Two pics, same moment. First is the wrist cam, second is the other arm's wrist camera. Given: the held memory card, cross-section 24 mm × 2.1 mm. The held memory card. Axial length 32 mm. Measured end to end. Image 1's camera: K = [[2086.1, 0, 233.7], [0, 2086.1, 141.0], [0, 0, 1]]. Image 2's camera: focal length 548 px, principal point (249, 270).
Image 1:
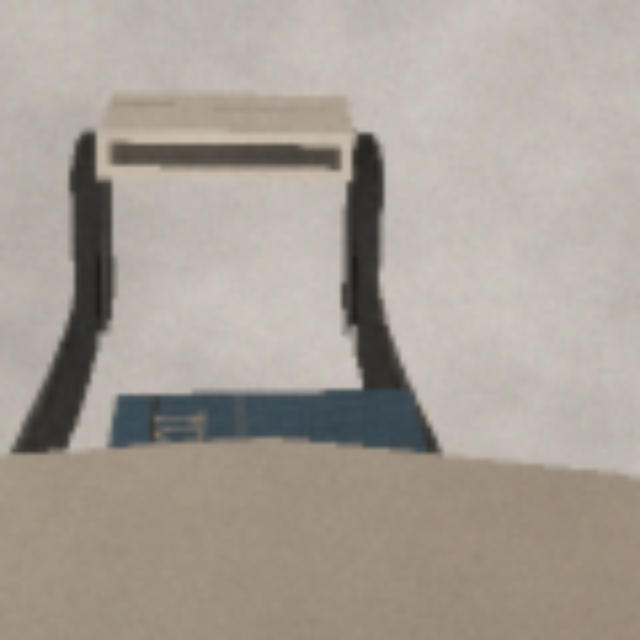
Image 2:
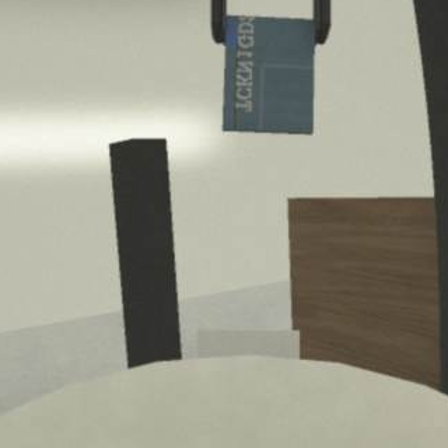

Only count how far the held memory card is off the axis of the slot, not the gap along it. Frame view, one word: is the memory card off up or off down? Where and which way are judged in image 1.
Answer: down
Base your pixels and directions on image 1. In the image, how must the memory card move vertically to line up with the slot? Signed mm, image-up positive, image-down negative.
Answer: +9.8 mm
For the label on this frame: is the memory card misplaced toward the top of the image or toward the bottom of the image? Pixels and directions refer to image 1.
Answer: Bottom
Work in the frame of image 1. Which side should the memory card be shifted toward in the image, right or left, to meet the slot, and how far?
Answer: Left, 4.6 mm
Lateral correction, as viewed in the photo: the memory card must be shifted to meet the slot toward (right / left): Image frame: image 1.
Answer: Left
